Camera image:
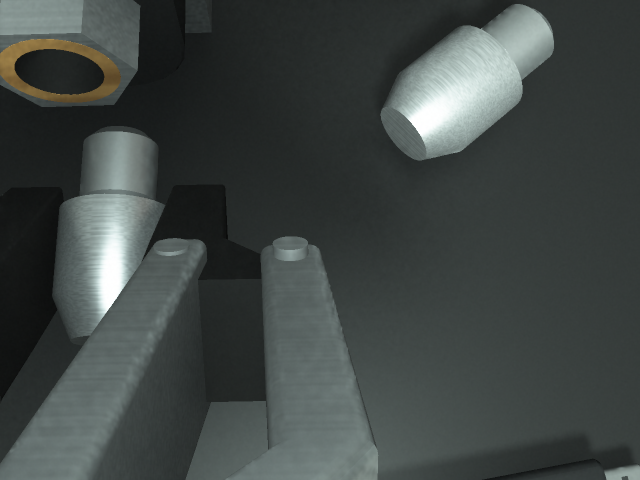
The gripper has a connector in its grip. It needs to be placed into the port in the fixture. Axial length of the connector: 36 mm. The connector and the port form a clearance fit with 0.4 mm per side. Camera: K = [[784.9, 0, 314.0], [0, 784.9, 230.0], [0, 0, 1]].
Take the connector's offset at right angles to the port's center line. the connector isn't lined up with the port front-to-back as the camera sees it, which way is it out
back, away from the camera

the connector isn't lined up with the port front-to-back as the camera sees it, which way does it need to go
forward, toward the camera

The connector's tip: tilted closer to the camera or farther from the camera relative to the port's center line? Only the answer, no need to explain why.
closer

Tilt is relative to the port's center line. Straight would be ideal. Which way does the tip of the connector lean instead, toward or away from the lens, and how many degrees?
Toward the lens, 2.6°

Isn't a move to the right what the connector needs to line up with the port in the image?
No

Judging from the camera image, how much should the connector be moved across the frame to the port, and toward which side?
10.4 mm toward the left
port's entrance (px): (60, 72)
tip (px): (122, 136)
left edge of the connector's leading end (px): (95, 134)
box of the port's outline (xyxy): [14, 48, 104, 94]
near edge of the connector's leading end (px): (123, 126)
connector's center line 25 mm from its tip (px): (113, 276)
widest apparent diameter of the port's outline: 91 px
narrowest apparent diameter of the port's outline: 44 px
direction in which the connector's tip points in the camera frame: [-0.02, -0.95, 0.31]
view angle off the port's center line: 59.2°
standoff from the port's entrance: 3.6 mm
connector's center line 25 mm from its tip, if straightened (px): (115, 275)
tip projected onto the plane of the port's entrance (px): (122, 118)
